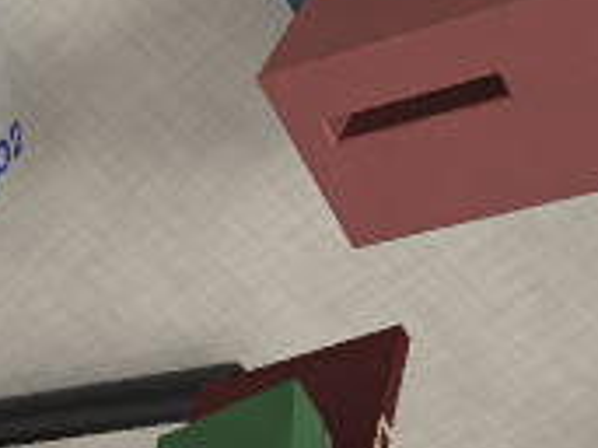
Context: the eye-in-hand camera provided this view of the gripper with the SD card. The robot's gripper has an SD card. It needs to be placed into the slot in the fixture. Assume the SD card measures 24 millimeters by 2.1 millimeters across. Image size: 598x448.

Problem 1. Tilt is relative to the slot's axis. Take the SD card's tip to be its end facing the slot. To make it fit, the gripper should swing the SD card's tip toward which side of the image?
Right
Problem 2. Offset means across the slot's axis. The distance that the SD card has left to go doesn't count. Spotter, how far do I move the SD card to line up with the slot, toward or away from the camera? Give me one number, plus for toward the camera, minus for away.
-0.9 mm
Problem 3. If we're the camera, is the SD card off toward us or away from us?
toward us
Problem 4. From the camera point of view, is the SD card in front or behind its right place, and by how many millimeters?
In front, 0.9 mm
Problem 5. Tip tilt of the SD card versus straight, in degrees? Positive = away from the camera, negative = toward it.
+6.3°
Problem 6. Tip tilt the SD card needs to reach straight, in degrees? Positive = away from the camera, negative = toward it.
-6.3°
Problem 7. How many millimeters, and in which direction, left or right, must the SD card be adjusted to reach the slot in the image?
1.1 mm, left
